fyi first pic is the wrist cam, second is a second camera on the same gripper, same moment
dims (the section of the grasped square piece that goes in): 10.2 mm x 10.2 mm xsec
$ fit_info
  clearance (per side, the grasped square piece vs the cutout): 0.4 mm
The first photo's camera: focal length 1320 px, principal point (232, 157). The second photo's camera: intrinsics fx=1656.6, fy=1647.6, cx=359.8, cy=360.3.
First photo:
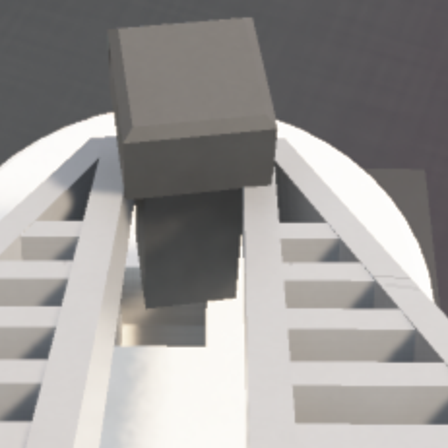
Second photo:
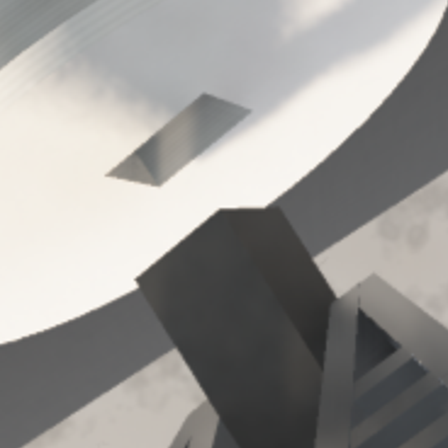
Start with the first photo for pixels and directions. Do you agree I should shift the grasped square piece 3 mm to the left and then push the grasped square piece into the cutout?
Not yet. Tilt the grasped square piece's tail end 2.1° to the left, pivoting on its tip. Roll it 9.3° clockwise, as seen from its tail end. Then make that move, and slide it straight in.

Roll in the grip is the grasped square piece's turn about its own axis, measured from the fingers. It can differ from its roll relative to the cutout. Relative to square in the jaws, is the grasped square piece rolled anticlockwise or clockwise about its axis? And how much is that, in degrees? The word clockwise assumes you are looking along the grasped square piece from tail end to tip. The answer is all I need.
Anticlockwise, 9.3°

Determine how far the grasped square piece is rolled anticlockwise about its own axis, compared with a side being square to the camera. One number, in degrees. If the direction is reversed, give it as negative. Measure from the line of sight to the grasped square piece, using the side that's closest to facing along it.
9.2
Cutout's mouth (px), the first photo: (160, 305)
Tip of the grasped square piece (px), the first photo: (184, 265)
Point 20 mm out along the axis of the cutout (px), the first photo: (153, 206)
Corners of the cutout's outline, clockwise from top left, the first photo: (116, 266), (207, 267), (206, 346), (110, 346)
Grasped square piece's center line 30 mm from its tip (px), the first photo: (189, 93)
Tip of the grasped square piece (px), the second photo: (207, 242)
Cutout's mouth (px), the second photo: (180, 142)
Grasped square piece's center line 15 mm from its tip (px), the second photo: (300, 389)
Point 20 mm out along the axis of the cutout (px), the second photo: (311, 332)
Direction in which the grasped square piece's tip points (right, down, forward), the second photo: [-0.53, -0.83, 0.16]
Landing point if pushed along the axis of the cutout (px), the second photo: (154, 164)
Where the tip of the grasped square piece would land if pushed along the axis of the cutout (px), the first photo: (186, 304)
